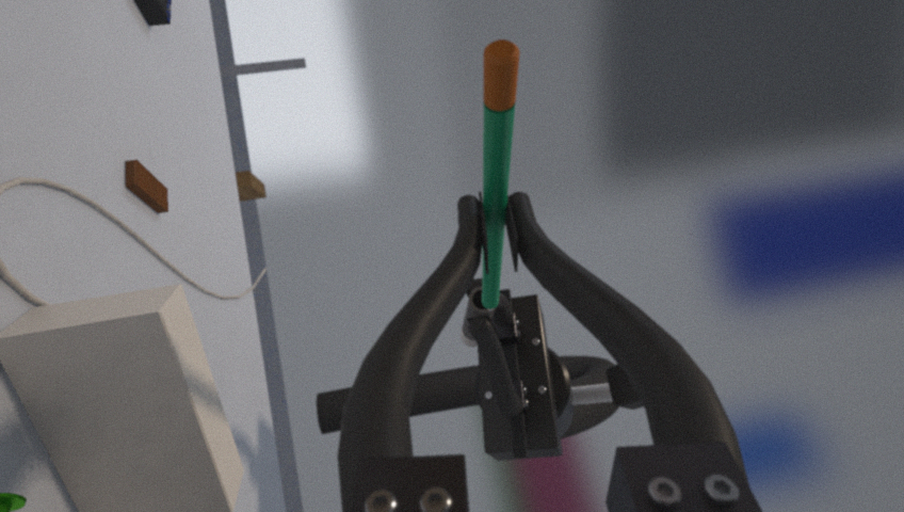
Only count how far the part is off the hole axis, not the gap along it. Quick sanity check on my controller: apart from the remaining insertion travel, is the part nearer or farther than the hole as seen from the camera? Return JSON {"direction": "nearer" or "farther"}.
{"direction": "nearer"}
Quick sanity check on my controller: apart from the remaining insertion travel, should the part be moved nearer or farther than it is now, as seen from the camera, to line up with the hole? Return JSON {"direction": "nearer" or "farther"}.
{"direction": "farther"}
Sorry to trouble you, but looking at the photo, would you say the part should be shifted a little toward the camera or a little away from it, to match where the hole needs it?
away
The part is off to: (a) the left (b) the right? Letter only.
b
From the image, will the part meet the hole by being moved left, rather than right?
Yes
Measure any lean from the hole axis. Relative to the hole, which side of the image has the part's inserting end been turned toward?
Right
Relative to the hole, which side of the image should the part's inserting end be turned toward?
Left
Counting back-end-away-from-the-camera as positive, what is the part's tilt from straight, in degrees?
-4 degrees
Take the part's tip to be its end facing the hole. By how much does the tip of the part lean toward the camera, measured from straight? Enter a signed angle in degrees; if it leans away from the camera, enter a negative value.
-4°
